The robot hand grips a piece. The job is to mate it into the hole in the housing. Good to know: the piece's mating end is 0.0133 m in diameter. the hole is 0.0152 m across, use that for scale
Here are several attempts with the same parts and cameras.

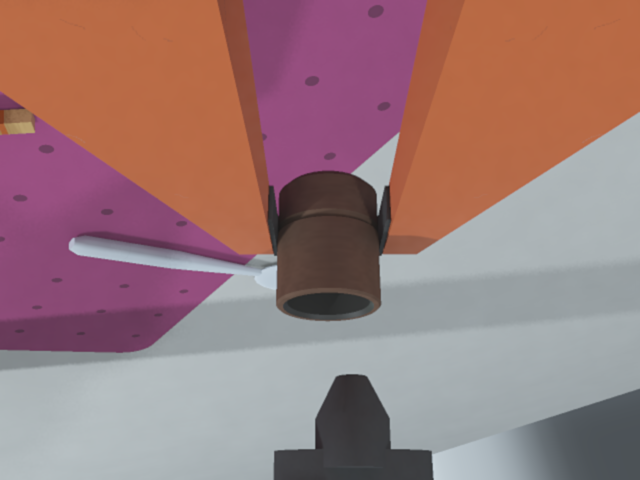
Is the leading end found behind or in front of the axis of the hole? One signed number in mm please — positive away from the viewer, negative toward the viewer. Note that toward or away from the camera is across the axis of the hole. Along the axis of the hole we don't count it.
5.1

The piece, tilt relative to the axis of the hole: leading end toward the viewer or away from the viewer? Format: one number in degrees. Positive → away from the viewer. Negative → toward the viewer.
0

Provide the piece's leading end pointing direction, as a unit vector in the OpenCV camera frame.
[0.00, -0.92, 0.39]

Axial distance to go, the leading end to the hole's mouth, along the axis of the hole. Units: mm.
11.8 mm

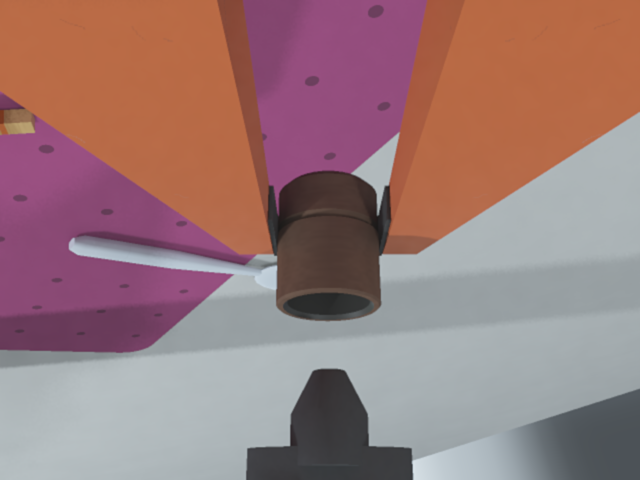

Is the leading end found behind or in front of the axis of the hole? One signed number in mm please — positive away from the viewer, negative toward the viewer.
0.0

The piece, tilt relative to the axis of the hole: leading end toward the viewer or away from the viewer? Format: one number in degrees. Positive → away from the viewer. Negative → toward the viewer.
0

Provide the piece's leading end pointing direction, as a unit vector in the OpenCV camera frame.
[0.00, -0.92, 0.39]

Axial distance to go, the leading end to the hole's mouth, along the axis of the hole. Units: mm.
11.9 mm

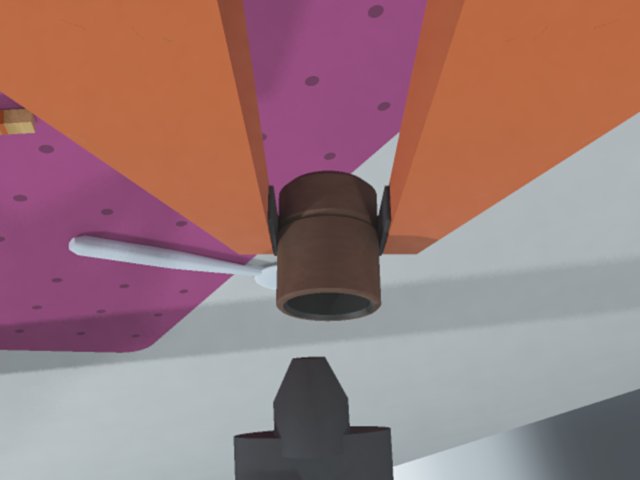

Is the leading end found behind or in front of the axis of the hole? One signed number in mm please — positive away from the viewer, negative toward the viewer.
0.2

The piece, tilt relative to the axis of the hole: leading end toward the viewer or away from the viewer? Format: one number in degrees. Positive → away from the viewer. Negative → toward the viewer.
-17

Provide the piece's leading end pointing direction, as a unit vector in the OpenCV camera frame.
[-0.05, -0.99, 0.11]

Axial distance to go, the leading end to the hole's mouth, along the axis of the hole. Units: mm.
9.3 mm

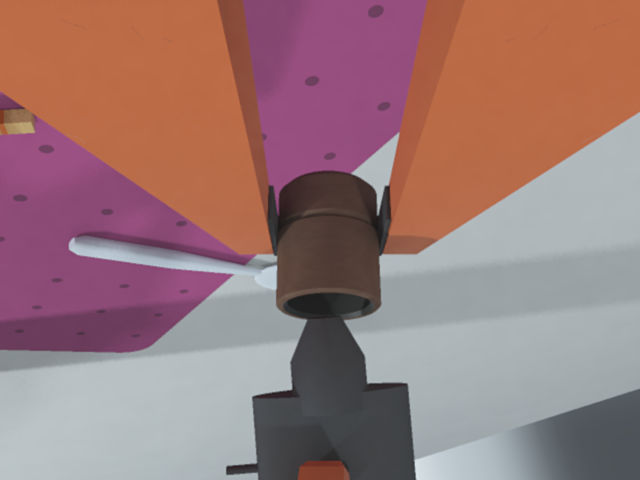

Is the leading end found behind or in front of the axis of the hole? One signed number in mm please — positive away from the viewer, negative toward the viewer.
-2.8

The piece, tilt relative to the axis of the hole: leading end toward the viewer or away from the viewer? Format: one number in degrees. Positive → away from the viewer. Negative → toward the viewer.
-20

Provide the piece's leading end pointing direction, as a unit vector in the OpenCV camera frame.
[-0.08, -1.00, 0.05]

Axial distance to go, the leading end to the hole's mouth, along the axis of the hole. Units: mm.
2.7 mm

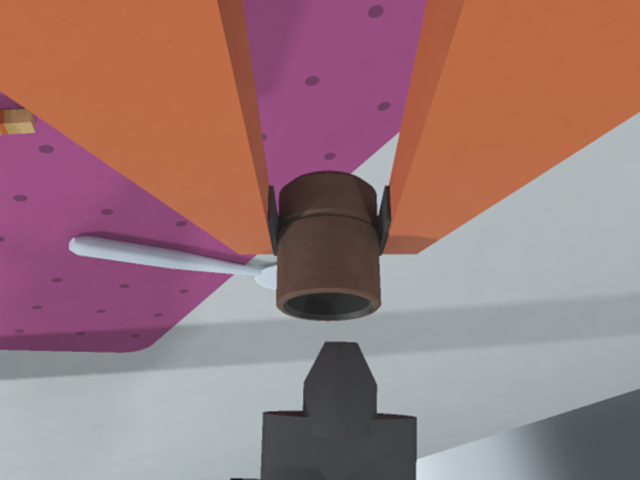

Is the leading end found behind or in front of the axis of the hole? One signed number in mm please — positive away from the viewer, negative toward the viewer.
1.6

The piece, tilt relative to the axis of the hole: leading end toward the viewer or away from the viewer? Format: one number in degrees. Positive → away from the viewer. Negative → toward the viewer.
-16

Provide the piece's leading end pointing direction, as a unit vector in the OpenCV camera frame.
[0.03, -0.99, 0.12]

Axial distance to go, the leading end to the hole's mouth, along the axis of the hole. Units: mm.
6.2 mm

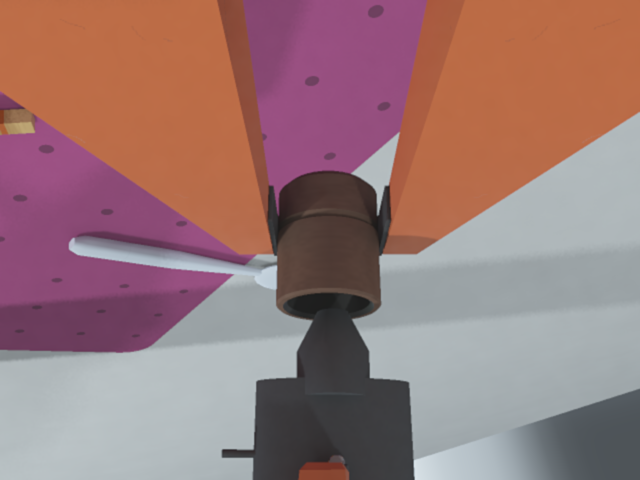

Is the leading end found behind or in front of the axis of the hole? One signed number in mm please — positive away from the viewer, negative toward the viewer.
3.3

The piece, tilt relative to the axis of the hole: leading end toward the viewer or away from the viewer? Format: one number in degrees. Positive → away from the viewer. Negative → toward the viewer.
0

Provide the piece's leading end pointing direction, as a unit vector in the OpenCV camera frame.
[0.00, -0.92, 0.39]

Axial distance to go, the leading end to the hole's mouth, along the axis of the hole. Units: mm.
0.2 mm

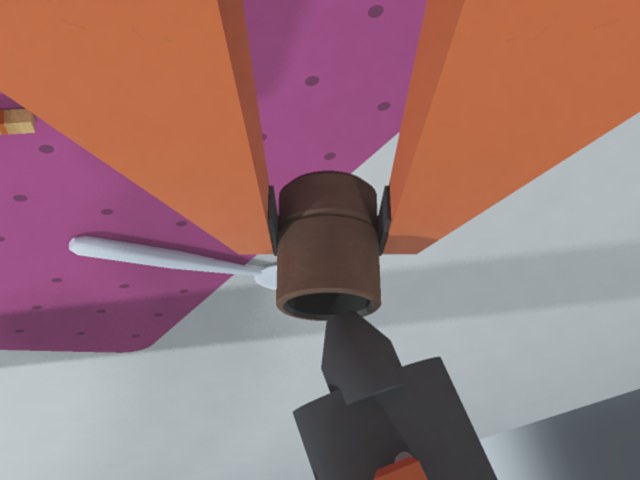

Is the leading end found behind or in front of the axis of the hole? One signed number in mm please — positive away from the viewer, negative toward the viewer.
-0.2

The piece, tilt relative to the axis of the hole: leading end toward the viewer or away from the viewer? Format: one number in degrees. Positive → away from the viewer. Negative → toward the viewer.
4

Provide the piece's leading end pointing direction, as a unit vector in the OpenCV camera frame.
[-0.34, -0.84, 0.43]

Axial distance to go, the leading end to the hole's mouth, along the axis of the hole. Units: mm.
2.2 mm
